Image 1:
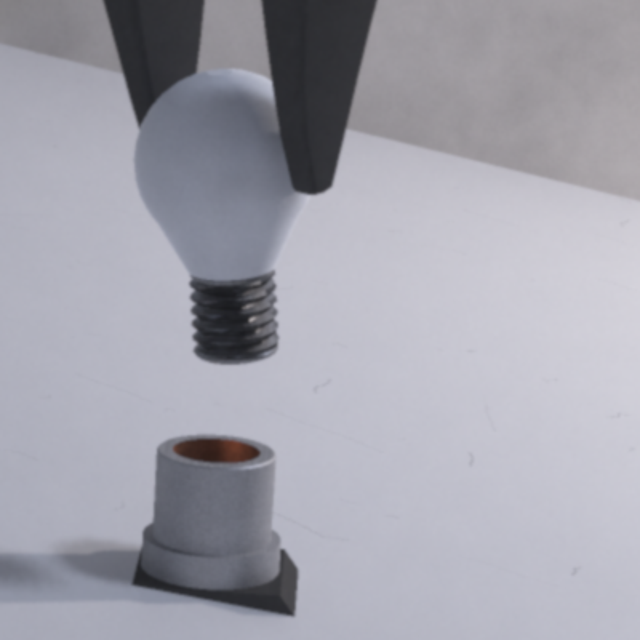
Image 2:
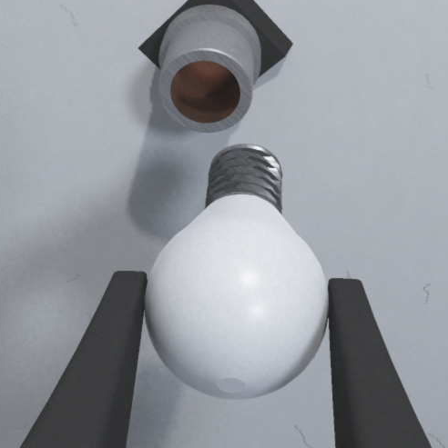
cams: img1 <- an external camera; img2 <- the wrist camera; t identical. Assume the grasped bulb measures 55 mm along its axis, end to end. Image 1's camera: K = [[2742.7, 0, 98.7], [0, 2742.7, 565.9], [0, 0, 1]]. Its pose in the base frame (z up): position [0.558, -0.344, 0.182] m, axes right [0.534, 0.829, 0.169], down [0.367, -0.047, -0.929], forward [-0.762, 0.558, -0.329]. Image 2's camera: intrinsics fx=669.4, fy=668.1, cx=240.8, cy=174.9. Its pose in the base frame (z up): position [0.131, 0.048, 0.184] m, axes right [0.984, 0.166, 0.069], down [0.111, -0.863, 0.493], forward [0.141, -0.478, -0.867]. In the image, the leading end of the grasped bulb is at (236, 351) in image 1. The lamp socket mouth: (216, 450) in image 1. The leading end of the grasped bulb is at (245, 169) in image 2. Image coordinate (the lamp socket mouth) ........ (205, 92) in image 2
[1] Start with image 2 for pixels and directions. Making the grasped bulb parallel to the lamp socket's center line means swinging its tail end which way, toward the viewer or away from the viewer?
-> toward
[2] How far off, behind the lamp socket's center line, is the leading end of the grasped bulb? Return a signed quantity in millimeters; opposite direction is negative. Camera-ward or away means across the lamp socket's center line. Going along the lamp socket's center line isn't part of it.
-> 6
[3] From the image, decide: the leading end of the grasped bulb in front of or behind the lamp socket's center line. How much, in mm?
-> behind, 6 mm
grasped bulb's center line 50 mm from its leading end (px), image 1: (221, 96)
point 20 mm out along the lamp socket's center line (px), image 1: (222, 353)
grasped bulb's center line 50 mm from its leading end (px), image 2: (232, 361)
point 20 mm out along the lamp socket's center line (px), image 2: (199, 133)
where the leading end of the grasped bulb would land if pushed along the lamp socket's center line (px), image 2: (247, 118)
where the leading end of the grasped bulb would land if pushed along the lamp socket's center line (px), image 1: (229, 469)
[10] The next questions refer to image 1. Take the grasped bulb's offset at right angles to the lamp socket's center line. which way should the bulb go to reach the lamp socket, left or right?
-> left
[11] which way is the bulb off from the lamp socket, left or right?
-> right
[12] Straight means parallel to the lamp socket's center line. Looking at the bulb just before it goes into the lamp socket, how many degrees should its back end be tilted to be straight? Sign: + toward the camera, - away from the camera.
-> -5°
